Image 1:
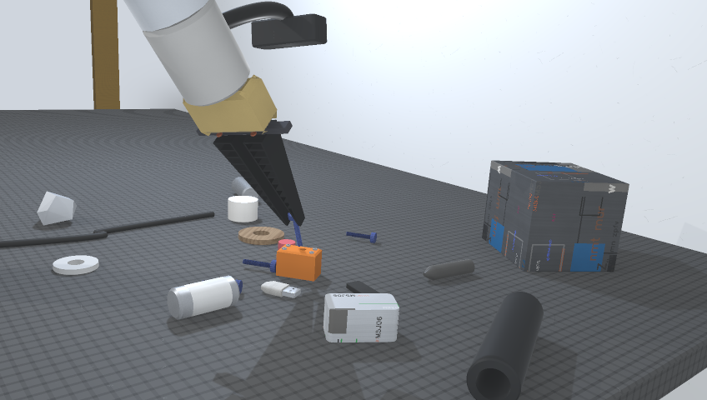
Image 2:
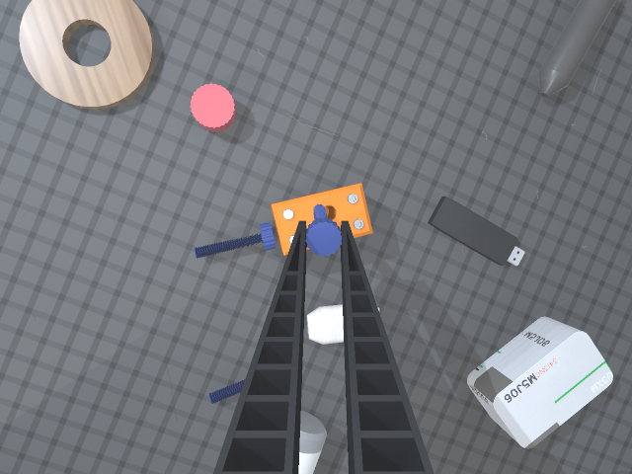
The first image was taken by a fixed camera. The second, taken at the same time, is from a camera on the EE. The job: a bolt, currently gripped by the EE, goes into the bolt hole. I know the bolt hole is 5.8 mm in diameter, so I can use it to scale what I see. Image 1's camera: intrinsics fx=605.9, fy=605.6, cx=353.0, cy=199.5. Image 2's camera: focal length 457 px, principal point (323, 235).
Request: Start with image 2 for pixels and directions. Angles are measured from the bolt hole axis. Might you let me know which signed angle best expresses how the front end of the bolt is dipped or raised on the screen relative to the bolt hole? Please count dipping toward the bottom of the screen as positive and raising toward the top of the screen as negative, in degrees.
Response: -15°
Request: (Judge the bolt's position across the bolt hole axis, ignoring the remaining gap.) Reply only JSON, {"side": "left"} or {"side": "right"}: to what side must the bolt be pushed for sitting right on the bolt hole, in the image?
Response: {"side": "right"}
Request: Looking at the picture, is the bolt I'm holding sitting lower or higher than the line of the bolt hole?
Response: higher
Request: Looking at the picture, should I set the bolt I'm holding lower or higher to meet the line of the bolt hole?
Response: lower
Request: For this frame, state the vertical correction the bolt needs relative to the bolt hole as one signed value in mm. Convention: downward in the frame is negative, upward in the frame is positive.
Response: -1 mm
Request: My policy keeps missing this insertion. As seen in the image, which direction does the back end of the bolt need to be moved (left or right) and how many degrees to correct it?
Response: Right, 5 degrees
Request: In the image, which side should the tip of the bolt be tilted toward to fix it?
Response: Left
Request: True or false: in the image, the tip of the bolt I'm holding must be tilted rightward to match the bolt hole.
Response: False
